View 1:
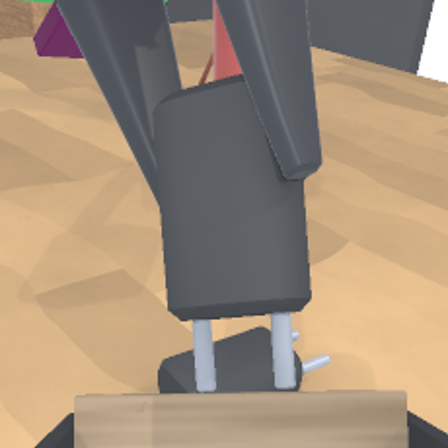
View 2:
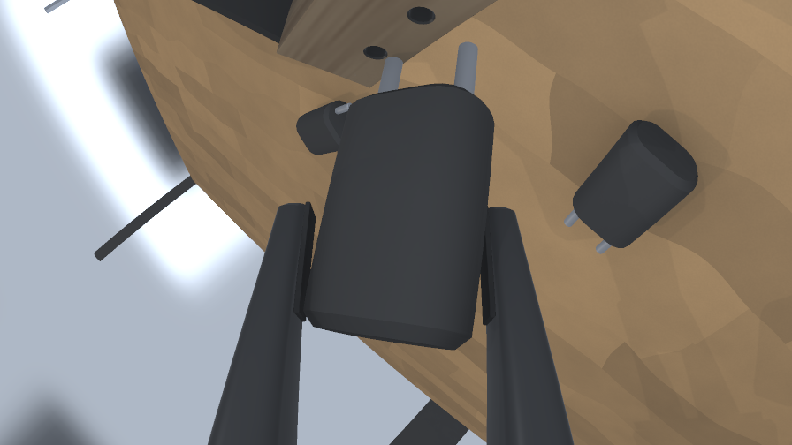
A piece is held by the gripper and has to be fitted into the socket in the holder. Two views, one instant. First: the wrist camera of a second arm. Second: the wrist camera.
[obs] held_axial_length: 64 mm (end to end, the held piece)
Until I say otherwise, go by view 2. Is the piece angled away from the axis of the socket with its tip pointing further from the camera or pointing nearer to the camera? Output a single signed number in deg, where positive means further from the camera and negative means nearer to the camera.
+6

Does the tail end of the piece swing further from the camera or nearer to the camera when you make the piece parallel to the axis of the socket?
Further

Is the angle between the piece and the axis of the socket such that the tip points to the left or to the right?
Right

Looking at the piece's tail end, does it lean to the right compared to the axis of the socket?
No

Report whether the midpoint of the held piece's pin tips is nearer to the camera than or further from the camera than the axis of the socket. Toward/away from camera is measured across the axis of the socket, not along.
Further

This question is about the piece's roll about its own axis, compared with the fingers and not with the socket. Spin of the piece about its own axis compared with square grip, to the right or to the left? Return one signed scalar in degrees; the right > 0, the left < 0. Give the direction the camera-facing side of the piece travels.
-29

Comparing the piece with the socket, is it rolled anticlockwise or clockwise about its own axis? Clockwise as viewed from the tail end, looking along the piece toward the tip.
Clockwise

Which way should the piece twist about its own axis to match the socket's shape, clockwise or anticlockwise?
Anticlockwise

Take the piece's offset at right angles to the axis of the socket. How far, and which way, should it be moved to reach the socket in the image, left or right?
8.1 mm left

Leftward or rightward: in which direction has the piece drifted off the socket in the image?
Rightward
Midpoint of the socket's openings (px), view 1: (247, 392)
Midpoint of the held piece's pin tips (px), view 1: (245, 389)
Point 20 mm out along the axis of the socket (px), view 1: (246, 295)
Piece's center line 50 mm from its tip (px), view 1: (227, 160)
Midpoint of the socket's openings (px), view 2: (396, 35)
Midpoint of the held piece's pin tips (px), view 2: (430, 53)
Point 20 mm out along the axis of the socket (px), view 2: (384, 113)
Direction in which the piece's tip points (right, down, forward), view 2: [0.16, -0.94, 0.29]
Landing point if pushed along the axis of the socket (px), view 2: (430, 52)
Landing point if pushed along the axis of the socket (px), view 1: (245, 392)

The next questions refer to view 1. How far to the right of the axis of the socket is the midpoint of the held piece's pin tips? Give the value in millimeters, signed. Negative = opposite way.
-0.6

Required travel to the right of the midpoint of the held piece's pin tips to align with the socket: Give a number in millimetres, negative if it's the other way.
+0.6

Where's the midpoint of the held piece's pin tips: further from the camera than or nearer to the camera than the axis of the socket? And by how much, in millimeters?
Further, 9.4 mm

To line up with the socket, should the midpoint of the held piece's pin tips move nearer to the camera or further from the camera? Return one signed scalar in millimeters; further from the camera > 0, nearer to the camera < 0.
-9.4

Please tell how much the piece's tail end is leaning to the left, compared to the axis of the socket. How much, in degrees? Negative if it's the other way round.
+3

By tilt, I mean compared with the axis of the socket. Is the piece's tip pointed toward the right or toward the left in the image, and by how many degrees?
Toward the right, 3°
